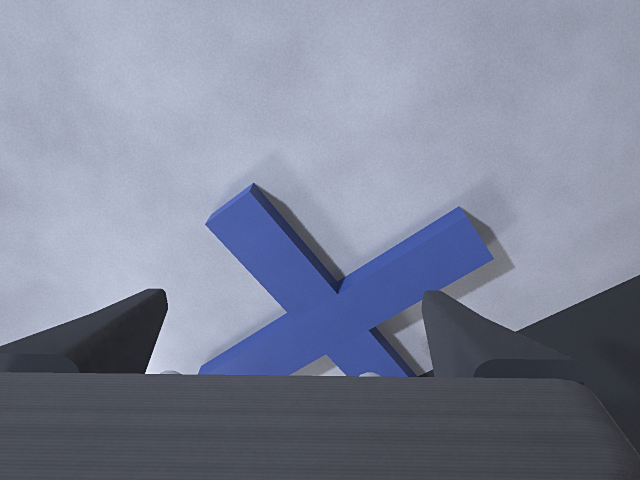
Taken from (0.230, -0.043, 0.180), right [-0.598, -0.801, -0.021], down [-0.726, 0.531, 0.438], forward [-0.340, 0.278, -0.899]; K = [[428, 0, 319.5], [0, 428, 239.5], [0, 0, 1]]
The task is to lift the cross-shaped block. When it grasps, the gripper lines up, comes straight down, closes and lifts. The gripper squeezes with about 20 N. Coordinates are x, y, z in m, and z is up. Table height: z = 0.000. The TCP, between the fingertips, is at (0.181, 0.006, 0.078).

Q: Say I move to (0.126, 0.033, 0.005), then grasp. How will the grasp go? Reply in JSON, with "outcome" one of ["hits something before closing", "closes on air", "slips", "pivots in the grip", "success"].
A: {"outcome": "success"}

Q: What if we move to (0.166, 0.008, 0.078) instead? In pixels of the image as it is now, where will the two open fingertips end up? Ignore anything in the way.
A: (198, 335) and (443, 338)

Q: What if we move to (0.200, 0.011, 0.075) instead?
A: (109, 256) and (369, 257)
